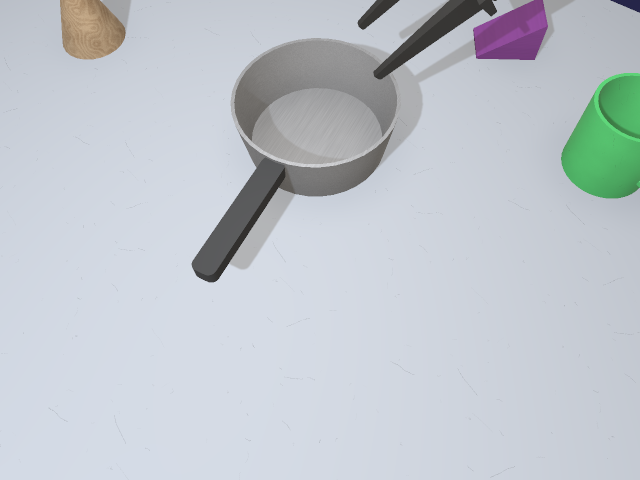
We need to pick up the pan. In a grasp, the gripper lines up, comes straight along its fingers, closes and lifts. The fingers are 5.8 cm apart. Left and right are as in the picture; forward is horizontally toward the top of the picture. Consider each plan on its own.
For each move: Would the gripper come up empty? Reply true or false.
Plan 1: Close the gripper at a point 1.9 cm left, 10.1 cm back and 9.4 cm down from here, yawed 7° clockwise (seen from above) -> true
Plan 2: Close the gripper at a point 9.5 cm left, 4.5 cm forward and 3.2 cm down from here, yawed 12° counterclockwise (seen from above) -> true
